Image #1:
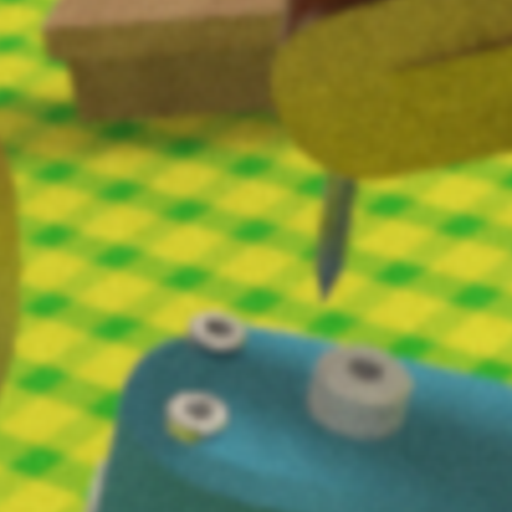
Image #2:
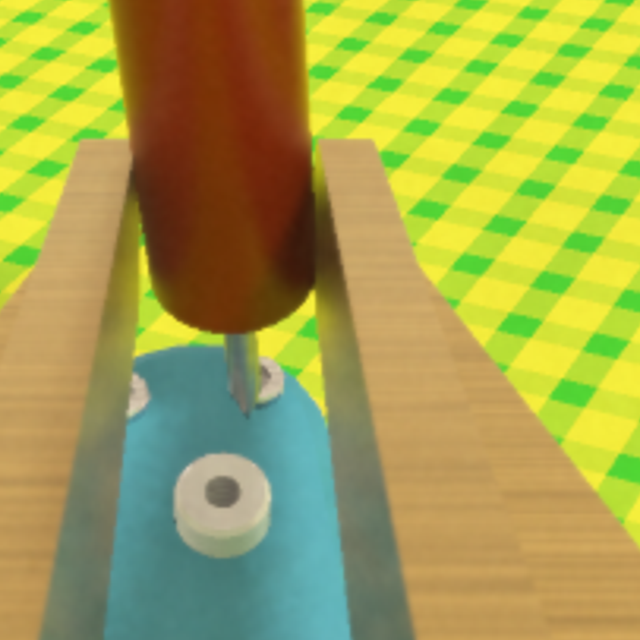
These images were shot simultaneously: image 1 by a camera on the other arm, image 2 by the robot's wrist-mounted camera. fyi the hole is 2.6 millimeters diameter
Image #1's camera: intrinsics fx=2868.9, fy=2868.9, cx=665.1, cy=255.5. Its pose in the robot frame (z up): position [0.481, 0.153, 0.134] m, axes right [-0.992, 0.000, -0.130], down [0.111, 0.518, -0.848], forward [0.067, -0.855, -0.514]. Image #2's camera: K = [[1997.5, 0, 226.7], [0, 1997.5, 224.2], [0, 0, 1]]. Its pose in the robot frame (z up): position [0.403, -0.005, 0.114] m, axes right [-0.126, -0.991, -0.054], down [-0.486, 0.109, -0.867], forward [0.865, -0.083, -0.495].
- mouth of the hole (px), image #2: (222, 491)
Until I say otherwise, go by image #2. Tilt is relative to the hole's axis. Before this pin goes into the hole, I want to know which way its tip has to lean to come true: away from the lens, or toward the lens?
Away from the lens
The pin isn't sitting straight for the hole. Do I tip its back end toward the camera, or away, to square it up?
Toward
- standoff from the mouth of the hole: 3.2 mm
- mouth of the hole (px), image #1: (365, 369)
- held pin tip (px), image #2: (248, 417)
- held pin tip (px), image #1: (323, 301)
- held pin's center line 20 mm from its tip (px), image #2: (229, 230)
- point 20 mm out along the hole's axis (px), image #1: (432, 128)
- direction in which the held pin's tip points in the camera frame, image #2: [0.07, 0.66, 0.74]
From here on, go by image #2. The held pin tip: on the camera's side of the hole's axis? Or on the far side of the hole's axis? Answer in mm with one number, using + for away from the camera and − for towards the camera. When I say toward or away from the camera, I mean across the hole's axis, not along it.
4.3
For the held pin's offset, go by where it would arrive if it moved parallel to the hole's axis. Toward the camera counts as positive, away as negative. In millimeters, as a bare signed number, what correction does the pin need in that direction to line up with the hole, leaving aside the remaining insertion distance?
4.3
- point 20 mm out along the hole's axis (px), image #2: (222, 334)
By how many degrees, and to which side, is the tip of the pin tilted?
4° to the right
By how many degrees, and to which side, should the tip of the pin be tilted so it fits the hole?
4° to the left
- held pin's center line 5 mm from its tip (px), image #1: (332, 243)
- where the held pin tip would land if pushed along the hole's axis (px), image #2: (248, 440)
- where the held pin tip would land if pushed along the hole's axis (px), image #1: (314, 338)
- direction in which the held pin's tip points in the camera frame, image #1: [-0.19, 0.81, 0.56]
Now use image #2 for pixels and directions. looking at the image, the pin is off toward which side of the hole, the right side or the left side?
the right side
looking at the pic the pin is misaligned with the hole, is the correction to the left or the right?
to the left
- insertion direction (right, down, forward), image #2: [0.00, 0.60, 0.80]
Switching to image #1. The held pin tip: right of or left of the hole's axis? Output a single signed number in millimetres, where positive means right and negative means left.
-4.1
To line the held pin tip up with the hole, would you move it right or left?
right
